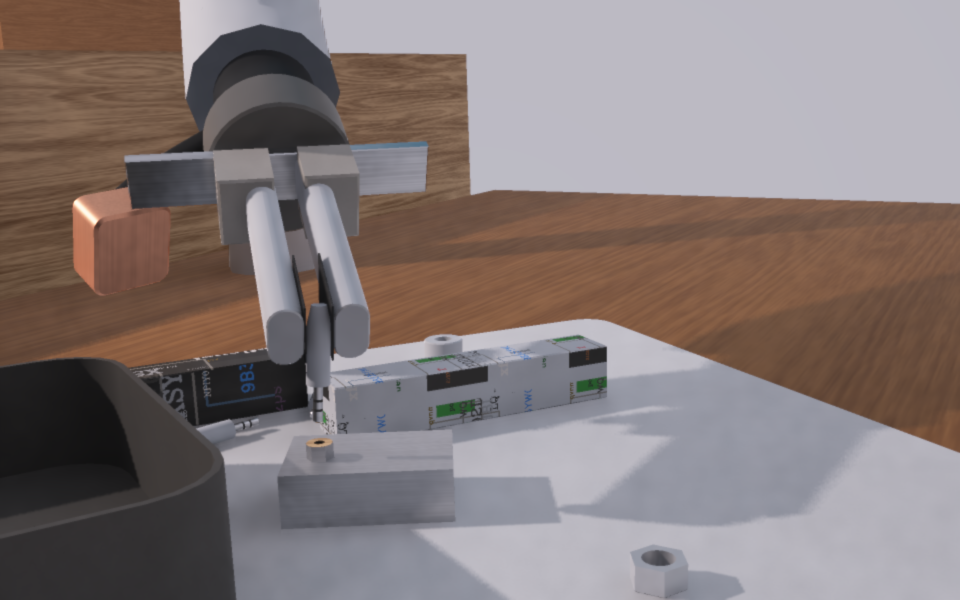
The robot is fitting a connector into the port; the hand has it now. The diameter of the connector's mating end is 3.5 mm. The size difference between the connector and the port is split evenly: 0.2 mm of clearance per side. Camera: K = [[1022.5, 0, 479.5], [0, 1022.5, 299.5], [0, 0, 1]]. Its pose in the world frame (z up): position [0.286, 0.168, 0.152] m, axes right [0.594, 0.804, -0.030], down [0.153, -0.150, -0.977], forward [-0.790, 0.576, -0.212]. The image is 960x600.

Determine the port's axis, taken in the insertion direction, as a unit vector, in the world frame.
[0.00, 0.00, -1.00]
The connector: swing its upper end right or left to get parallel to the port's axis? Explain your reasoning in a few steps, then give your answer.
Lower end at (318, 421)
30 mm back along its center line: (318, 340)
If it were straight, that would be at (312, 341)
The difference has a component of 6.1 px right
At about 2.87 px/mm, that's 6.1 / 2.87 = 2.1 mm
Its upper end leans asin(2.1 / 30) = 4° that way, so its lower end points left
Answer: Left
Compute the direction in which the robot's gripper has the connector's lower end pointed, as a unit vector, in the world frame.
[-0.02, -0.07, -1.00]
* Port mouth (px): (319, 442)
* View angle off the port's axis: 70°
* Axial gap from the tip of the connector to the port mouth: 7.8 mm
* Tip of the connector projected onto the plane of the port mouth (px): (319, 442)
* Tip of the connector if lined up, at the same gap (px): (318, 422)
